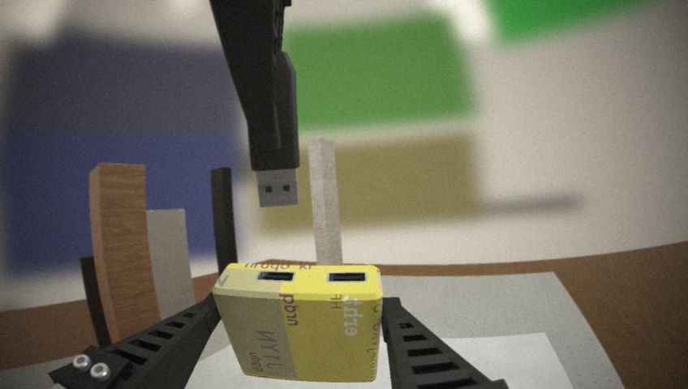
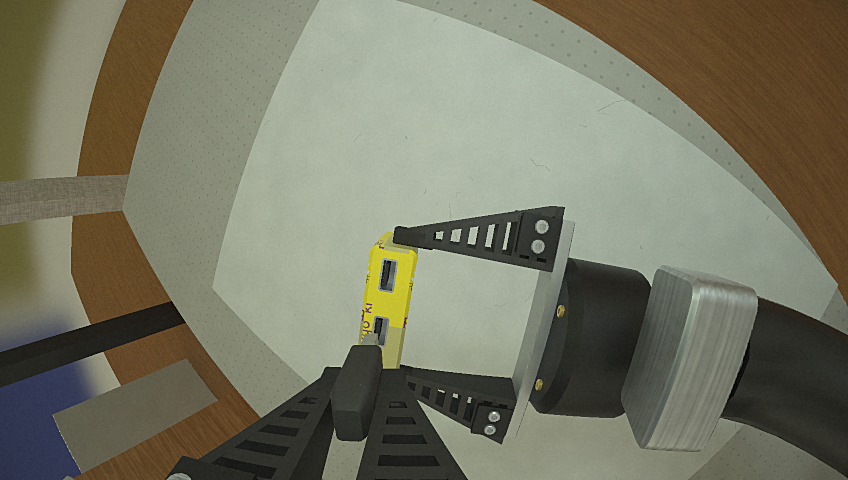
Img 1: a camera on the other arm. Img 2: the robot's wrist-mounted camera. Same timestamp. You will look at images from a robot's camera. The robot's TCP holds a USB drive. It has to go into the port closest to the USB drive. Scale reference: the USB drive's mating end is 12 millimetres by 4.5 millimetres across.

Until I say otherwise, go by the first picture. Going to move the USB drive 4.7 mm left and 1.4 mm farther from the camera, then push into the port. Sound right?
No. Roll the USB drive 11° clockwise, as seen from its rear end. Then make that move, and guide it straight in.
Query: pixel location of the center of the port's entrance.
(275, 276)
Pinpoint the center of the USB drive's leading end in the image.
(279, 204)
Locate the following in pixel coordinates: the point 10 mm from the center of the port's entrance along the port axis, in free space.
(271, 251)
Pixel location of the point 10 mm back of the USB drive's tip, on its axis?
(276, 172)
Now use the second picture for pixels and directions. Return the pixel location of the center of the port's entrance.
(379, 331)
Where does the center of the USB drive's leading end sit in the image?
(372, 348)
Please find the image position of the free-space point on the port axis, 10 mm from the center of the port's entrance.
(377, 341)
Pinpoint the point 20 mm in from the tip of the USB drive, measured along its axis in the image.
(363, 376)
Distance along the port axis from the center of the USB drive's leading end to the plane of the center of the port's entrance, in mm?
27.1 mm
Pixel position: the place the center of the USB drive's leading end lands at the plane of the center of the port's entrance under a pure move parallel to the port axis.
(381, 321)
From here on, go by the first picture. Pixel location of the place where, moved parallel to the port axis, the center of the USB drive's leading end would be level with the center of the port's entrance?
(289, 276)
